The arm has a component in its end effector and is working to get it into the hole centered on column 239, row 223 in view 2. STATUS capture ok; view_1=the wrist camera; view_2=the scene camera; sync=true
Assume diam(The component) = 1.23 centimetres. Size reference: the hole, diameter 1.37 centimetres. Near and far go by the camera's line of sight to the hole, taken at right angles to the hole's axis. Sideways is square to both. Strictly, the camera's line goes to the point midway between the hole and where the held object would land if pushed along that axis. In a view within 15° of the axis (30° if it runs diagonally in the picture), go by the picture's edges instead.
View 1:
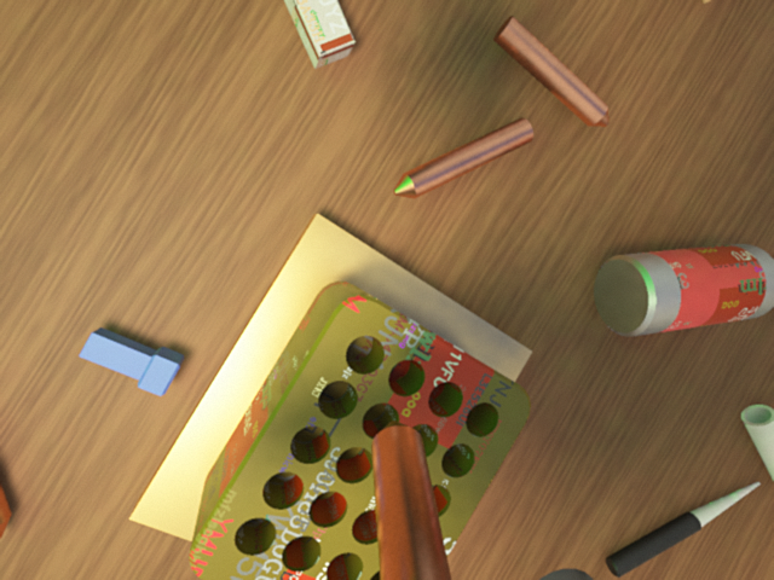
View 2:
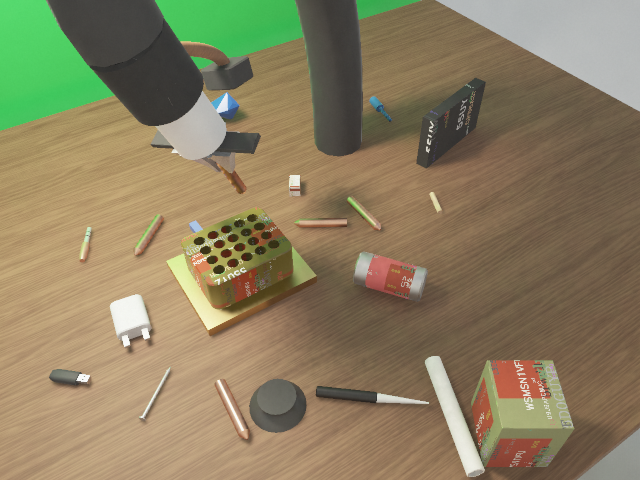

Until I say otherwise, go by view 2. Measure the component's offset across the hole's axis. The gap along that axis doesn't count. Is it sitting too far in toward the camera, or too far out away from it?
Too far out away from it
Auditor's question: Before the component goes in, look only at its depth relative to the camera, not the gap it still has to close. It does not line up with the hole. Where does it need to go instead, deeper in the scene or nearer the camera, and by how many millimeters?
Nearer the camera, 3 mm
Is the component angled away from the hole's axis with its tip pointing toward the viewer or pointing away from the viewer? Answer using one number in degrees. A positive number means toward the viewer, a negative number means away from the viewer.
-8.6
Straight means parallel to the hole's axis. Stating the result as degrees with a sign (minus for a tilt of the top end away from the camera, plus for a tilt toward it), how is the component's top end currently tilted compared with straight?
+8.6°
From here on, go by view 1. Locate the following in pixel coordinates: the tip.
[394, 424]
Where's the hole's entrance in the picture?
[338, 399]
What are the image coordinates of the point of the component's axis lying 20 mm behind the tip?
[403, 489]
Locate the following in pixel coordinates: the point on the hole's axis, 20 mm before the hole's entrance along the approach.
[349, 423]
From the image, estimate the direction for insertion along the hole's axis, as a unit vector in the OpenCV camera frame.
[-0.28, -0.13, 0.95]
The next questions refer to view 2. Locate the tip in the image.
[244, 193]
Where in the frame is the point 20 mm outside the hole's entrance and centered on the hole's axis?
[237, 211]
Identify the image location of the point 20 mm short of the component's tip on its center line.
[237, 183]
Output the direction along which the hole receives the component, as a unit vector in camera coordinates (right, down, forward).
[0.01, 0.69, 0.73]
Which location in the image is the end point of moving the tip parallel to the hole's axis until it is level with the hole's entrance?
[248, 220]
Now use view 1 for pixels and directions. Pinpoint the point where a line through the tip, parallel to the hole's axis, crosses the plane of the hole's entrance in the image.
[357, 371]
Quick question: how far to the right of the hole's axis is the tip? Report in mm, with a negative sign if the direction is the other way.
10
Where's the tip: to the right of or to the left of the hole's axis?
Right
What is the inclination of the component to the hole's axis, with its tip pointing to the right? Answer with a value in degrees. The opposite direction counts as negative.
17.1
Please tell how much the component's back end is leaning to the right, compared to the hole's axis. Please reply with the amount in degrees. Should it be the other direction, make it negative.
-17.1
